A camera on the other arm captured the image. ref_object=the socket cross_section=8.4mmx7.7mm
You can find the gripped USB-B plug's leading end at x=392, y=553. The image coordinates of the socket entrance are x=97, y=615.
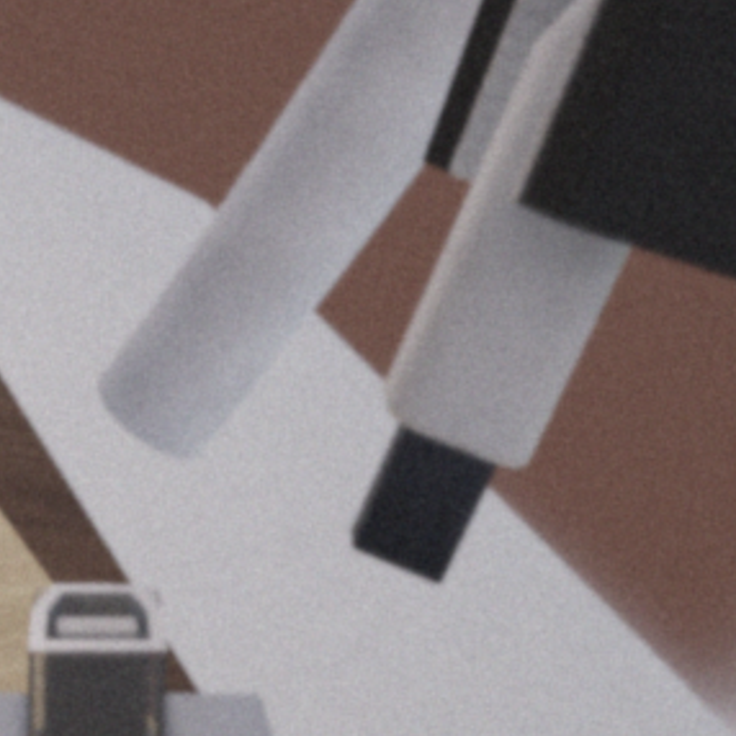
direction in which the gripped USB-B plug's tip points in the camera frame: [-0.35, 0.91, 0.21]
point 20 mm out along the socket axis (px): x=102, y=386
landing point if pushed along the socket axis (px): x=389, y=581
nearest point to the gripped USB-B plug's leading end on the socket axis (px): x=97, y=586
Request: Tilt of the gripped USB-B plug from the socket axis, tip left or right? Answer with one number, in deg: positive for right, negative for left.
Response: -18
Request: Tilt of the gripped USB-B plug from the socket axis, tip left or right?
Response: left
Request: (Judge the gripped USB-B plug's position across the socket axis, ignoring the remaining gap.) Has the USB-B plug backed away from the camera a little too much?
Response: Yes
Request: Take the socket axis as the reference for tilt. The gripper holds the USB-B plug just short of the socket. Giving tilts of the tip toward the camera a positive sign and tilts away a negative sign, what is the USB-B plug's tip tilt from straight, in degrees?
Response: +6°
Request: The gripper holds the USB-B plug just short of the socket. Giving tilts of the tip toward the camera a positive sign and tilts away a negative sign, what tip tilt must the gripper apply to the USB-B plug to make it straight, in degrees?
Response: -6°
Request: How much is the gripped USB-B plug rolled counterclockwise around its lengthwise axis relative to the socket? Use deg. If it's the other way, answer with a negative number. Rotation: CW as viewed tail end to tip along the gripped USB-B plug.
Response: -13
